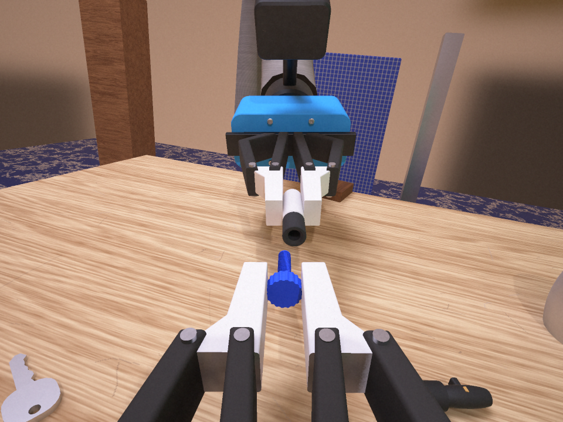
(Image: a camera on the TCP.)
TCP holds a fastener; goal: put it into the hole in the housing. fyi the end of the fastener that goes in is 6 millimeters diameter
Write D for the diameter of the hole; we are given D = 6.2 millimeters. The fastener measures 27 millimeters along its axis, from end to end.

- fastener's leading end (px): (284, 255)
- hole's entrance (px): (294, 236)
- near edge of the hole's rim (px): (294, 231)
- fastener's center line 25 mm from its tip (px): (284, 291)
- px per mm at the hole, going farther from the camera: 1.7
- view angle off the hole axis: 31 degrees
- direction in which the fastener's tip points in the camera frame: [0.01, -0.44, 0.90]
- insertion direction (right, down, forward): [0.01, -0.44, 0.90]
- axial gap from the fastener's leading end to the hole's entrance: 8.4 mm
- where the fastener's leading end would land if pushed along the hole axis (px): (284, 245)

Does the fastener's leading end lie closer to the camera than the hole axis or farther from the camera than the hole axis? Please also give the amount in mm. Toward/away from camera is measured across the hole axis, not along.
farther, 5.0 mm

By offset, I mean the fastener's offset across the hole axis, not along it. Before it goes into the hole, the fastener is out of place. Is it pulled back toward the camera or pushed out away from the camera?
Pushed out

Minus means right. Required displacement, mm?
-5.0 mm

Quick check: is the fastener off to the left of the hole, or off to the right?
It's off to the left.

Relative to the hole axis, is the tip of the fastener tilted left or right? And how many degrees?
0 degrees
